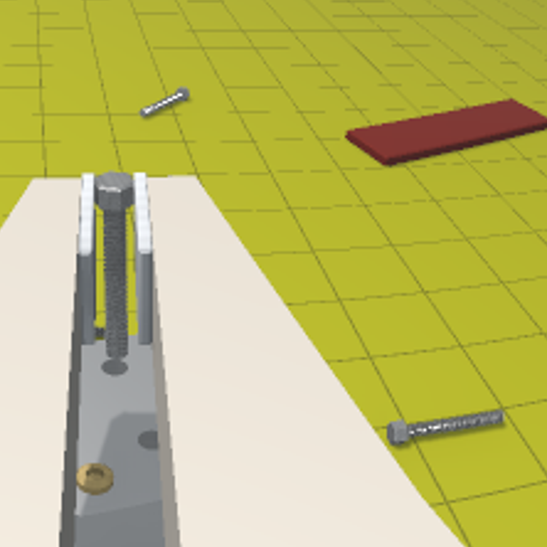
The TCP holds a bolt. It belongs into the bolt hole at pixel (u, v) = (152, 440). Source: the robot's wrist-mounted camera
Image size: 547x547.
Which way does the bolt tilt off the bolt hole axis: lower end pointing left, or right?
Right
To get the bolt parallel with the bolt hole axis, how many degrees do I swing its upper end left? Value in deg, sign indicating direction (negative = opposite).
-3.2
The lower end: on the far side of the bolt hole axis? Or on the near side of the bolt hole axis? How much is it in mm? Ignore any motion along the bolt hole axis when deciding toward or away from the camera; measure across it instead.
Far side, 4.3 mm
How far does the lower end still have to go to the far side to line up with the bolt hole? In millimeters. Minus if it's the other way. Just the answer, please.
-4.3
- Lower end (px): (116, 354)
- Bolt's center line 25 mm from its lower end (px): (114, 190)
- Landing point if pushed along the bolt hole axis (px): (113, 416)
